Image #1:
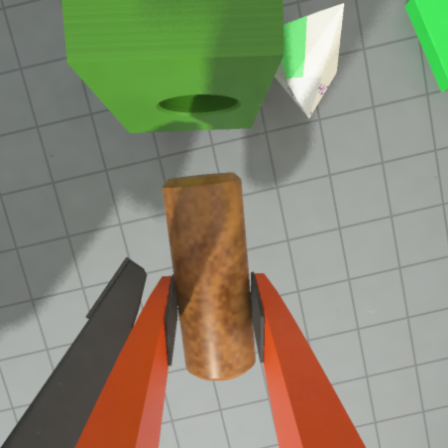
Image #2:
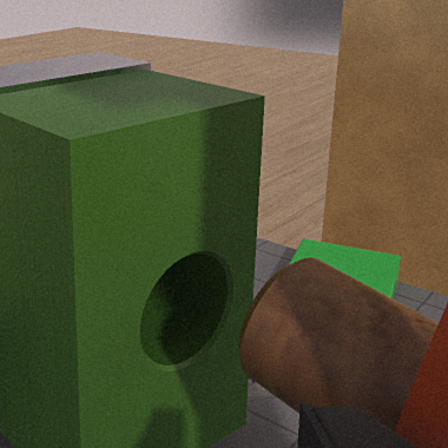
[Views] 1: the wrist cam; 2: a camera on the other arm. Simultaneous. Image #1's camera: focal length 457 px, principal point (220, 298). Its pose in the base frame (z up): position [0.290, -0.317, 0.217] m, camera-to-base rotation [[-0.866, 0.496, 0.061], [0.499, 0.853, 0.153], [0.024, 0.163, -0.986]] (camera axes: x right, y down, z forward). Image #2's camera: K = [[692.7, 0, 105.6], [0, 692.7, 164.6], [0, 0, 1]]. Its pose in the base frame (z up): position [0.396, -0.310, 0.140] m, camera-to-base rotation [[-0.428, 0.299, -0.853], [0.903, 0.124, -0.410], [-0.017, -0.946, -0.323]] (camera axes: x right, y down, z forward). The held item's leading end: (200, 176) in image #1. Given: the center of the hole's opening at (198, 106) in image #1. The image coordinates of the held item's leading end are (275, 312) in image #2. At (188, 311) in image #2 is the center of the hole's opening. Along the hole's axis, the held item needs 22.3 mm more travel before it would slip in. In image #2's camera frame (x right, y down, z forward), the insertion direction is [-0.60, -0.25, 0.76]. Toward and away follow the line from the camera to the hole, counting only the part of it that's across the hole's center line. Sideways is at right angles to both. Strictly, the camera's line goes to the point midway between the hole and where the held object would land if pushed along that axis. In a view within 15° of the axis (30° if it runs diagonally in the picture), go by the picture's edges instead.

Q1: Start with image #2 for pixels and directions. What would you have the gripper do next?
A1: Tilt the held item's tail end 4.2 deg up in the image and 7.7 deg towards the camera, pivoting on its leading end. Move the held item 8 mm down in the image and 6 mm away from the camera. Then slide it straight in.
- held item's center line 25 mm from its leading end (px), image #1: (209, 257)
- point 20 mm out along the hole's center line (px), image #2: (263, 355)
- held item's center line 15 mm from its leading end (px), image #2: (350, 359)
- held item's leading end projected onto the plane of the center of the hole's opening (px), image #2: (189, 267)
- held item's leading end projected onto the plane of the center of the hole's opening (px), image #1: (197, 97)
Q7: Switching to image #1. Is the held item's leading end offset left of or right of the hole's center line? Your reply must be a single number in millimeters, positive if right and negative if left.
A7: 0
